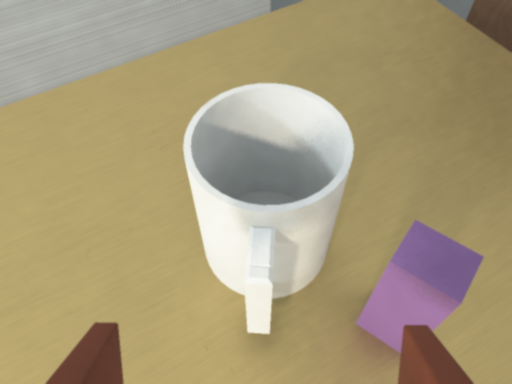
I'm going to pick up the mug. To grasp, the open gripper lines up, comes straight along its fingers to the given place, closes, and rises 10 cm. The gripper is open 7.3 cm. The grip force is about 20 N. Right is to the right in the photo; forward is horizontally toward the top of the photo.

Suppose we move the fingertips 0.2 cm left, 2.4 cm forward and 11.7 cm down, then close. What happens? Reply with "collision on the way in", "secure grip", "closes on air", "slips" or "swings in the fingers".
closes on air

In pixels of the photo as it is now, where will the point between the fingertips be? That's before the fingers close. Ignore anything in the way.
(255, 368)

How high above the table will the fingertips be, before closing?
2.7 cm
